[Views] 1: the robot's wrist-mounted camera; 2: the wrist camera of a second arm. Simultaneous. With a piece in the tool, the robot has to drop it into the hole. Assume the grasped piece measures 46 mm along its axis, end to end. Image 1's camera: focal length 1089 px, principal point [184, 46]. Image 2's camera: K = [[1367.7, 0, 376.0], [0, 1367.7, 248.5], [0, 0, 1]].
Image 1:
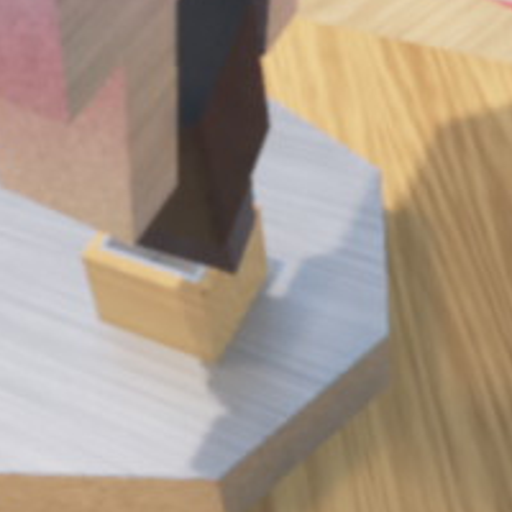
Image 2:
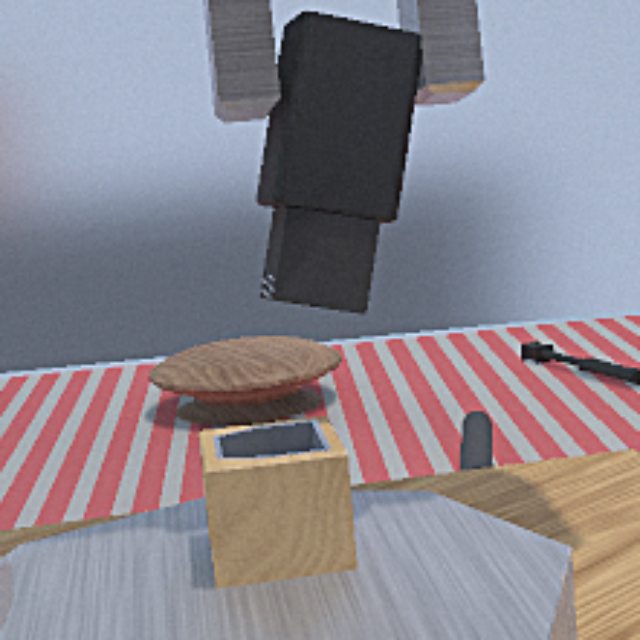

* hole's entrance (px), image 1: [170, 228]
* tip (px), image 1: [199, 214]
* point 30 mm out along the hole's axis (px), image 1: [143, 93]
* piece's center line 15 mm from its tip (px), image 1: [185, 165]
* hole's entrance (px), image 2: [269, 441]
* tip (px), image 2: [310, 305]
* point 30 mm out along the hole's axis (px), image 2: [251, 249]
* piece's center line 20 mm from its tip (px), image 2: [328, 184]
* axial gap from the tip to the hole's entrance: 18.2 mm
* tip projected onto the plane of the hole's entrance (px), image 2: [319, 413]
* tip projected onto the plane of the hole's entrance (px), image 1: [213, 293]
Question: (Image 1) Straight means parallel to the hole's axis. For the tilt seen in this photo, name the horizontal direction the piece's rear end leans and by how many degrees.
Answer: Left, 3°
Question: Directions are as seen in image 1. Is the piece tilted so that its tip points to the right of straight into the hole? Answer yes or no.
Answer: yes
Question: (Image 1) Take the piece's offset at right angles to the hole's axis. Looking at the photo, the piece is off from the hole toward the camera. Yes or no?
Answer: Yes
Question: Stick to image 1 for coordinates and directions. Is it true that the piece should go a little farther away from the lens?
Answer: Yes
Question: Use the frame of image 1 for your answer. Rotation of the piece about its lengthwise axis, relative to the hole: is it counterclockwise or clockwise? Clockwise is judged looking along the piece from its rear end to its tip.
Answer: counterclockwise
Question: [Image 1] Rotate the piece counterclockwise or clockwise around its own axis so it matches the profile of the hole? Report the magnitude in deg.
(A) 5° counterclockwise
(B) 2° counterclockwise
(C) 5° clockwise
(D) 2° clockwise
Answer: C
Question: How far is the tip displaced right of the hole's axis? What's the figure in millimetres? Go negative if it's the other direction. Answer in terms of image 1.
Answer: 4.8
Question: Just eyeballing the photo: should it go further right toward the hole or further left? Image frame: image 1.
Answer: It should go further left.
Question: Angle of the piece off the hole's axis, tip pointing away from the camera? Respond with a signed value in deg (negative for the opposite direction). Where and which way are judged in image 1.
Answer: 16
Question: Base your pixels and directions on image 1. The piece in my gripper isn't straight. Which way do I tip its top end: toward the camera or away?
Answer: Away from the camera.
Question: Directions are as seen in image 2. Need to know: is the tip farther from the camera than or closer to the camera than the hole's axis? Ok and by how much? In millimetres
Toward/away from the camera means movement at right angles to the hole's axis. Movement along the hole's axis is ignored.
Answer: 13.7 mm farther
